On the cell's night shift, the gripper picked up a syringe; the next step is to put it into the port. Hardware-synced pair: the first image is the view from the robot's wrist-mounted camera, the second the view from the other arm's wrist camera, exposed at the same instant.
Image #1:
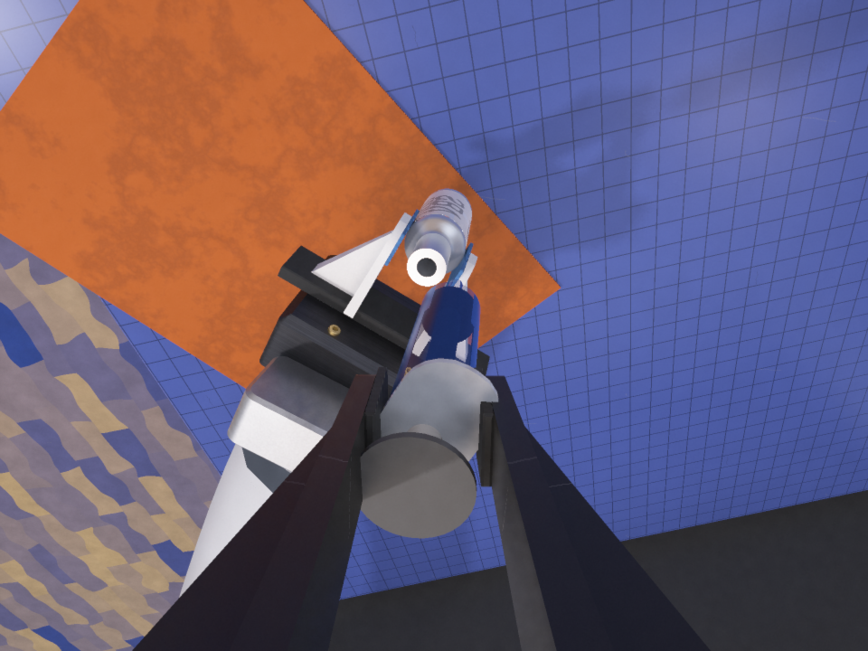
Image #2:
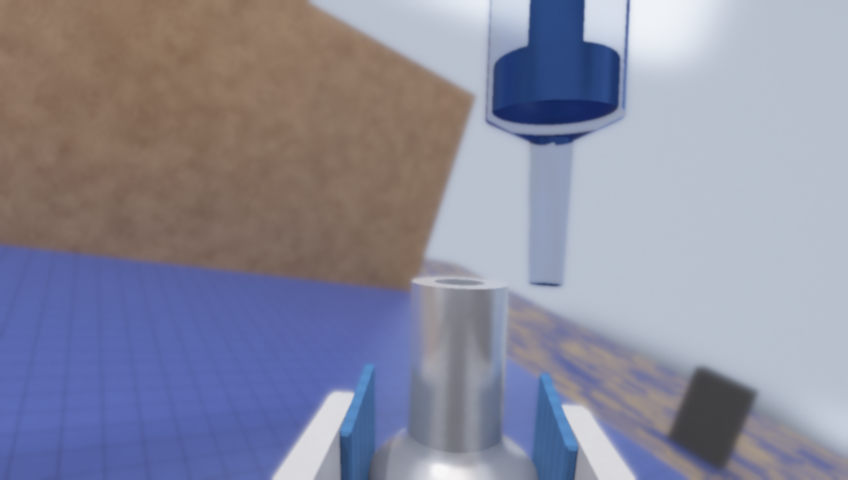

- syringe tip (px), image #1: (455, 285)
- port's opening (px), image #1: (426, 267)
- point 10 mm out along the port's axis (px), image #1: (423, 276)
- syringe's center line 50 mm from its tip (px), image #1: (442, 348)
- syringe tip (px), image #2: (545, 284)
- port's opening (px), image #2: (459, 282)
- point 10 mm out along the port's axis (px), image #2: (462, 210)
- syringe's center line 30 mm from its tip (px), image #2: (554, 66)
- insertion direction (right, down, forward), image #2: [-0.03, 1.00, 0.02]
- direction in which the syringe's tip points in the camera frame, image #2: [-0.03, 1.00, 0.02]
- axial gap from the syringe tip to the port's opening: 0.2 mm
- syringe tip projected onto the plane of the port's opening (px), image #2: (545, 285)
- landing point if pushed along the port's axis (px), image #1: (455, 285)
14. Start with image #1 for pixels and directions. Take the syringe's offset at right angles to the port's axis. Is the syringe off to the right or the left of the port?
It's off to the right.
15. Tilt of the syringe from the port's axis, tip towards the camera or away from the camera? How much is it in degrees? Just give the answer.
0 deg
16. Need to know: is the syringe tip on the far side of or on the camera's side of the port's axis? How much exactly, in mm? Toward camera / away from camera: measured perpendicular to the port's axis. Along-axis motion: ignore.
far side, 3.2 mm
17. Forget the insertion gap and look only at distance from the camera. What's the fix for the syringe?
Move it toward the camera.
